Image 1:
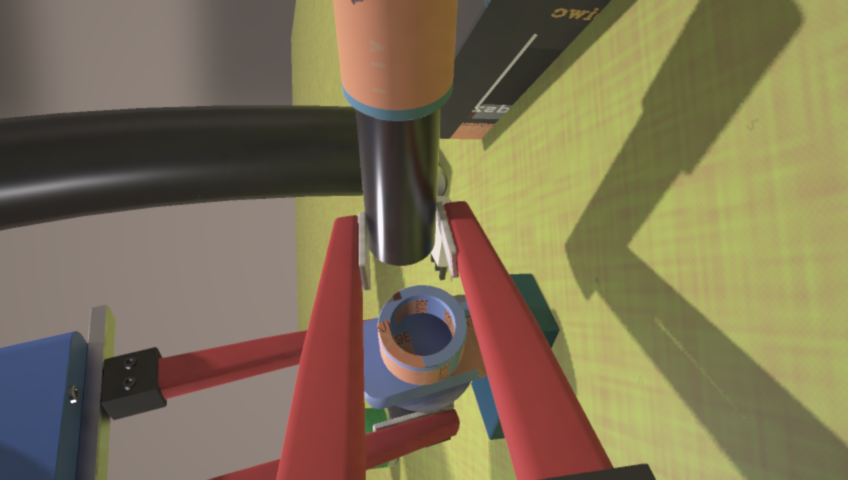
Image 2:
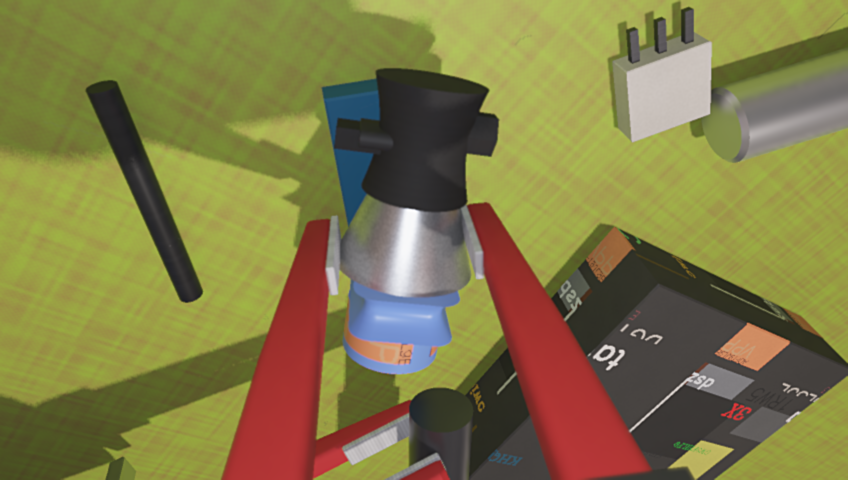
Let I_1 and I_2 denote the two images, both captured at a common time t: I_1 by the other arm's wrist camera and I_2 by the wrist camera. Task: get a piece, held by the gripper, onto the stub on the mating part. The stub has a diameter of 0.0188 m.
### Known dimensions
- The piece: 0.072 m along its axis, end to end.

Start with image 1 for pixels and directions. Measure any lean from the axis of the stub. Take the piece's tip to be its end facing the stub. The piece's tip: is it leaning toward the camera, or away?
toward
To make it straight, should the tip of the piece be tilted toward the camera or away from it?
The tip should be tilted 9° away from the camera.
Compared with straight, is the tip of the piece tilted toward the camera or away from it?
The tip is tilted 9° toward the camera.
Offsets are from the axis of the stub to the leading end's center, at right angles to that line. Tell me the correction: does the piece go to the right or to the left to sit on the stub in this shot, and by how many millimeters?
To the left, 6 millimeters
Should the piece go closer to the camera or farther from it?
Farther
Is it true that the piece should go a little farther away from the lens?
Yes
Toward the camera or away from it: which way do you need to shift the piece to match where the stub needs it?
Away
